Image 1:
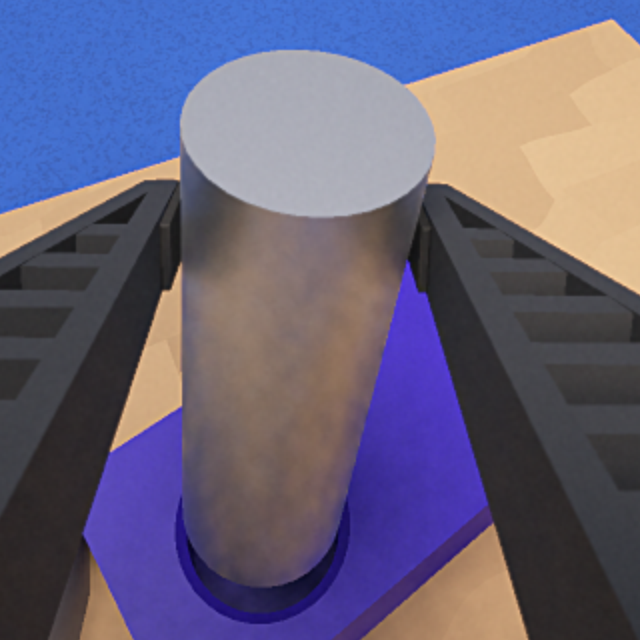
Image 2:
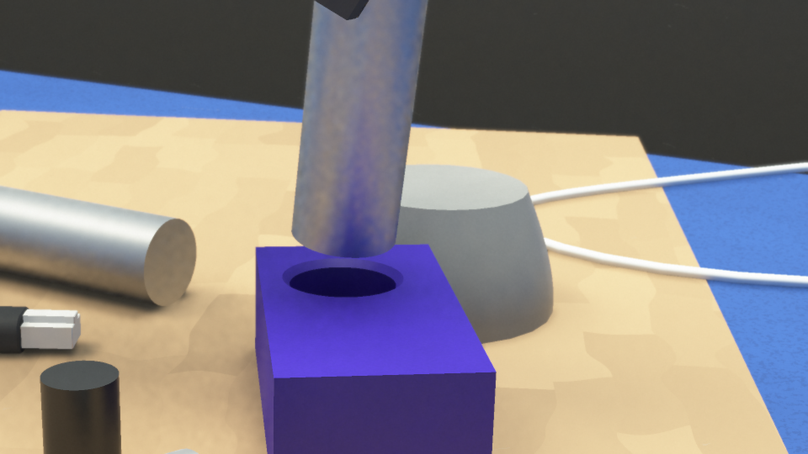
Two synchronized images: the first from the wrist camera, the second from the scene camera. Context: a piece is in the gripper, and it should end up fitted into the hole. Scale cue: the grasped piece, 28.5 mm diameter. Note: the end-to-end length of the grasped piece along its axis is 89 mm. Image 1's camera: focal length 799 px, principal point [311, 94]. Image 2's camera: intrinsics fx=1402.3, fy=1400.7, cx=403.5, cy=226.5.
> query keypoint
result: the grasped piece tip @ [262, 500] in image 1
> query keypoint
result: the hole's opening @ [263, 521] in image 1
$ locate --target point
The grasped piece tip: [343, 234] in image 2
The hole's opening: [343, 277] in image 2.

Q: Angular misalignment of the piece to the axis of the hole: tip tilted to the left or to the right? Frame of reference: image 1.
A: Left
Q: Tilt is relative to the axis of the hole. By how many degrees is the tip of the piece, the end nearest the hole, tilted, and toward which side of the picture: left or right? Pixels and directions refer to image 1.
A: 5° to the left
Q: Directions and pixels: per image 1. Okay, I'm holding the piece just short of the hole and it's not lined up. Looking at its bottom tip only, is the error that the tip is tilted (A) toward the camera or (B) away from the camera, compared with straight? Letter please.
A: A
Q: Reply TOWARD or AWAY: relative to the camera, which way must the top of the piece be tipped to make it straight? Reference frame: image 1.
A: TOWARD
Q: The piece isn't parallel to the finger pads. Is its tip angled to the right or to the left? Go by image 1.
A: Left
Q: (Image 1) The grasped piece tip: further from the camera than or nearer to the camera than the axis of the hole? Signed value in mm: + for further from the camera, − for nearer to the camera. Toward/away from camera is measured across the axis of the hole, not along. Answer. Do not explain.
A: 0
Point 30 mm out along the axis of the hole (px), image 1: [259, 464]
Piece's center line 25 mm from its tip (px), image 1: [271, 425]
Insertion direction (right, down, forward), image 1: [-0.02, 0.69, 0.72]
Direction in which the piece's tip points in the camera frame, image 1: [-0.10, 0.79, 0.61]
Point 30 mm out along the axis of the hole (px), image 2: [345, 171]
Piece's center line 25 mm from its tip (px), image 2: [353, 149]
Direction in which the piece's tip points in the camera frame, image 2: [-0.12, 0.91, 0.41]
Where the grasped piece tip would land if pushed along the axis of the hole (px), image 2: [342, 277]
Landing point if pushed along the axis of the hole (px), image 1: [263, 520]
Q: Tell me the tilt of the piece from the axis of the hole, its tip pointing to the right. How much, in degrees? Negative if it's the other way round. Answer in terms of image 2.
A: -5
